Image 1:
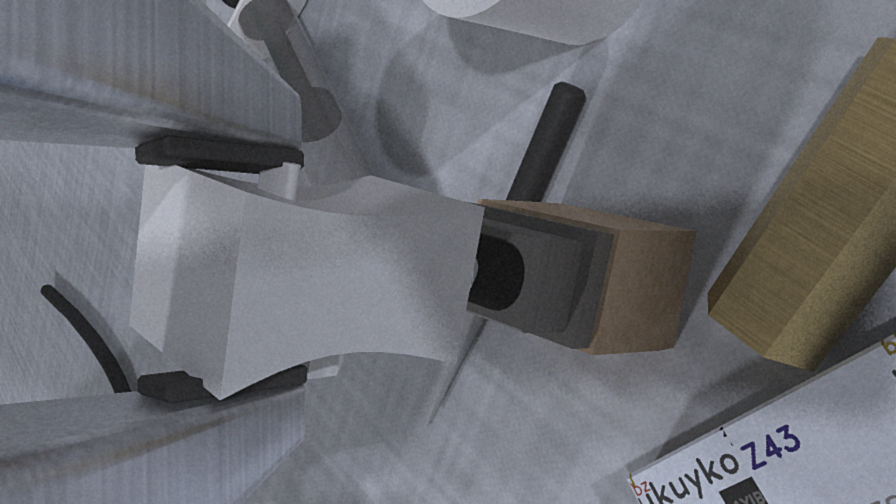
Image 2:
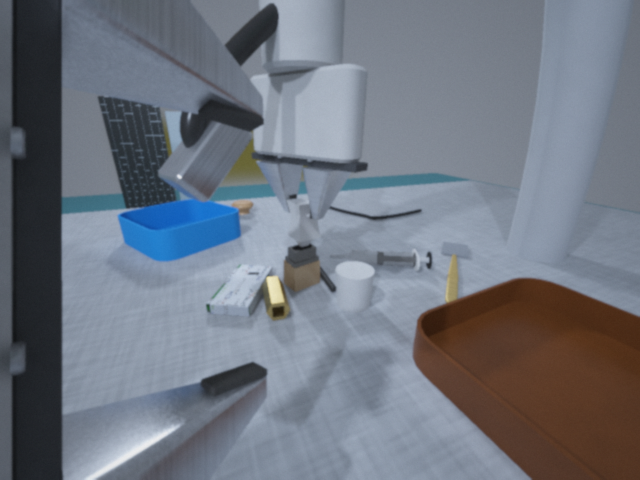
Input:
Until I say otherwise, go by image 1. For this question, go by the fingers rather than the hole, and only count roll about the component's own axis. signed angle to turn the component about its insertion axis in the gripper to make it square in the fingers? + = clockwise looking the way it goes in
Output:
-15.5°

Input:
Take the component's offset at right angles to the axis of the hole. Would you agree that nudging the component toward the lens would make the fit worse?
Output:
No

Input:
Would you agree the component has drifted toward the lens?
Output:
No

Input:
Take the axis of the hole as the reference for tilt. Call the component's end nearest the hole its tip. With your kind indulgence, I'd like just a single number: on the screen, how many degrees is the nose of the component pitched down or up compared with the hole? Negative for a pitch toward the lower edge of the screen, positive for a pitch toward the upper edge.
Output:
+3.8°

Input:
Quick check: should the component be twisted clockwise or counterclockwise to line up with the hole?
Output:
counterclockwise

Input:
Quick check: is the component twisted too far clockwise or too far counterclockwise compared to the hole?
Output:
clockwise
